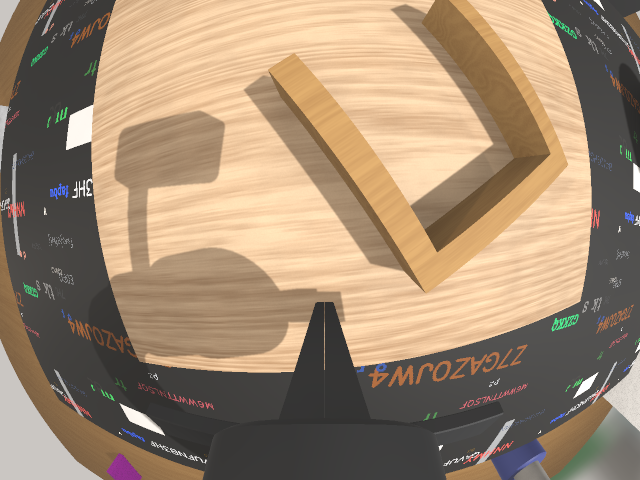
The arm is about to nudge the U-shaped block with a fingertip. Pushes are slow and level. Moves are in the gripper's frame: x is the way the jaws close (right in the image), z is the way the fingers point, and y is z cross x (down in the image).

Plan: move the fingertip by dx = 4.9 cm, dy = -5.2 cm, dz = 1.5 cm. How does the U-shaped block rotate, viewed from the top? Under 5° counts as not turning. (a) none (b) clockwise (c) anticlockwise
a

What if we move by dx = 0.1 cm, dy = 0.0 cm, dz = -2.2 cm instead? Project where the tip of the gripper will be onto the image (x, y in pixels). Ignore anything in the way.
[326, 333]

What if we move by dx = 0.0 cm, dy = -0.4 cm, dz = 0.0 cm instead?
[324, 298]
